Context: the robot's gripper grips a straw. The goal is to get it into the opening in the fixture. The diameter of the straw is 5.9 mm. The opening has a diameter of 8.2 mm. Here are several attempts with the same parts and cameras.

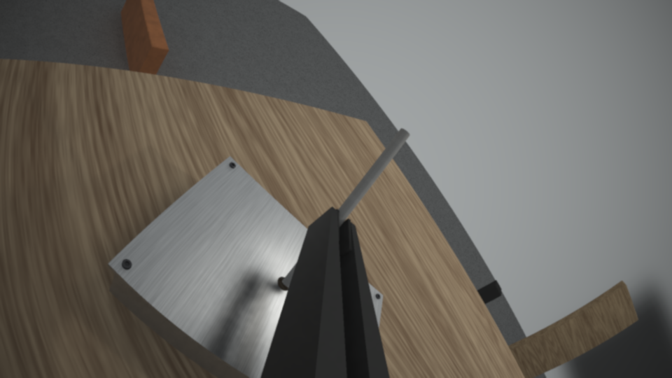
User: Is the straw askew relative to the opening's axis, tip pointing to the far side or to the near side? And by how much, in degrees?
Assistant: 27° to the near side

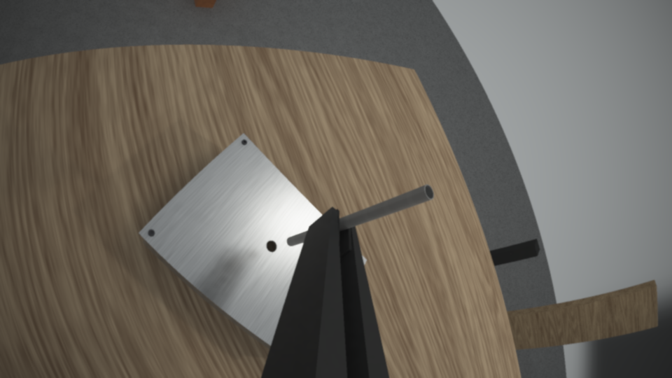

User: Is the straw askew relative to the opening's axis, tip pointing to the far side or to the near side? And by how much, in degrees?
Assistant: 0°
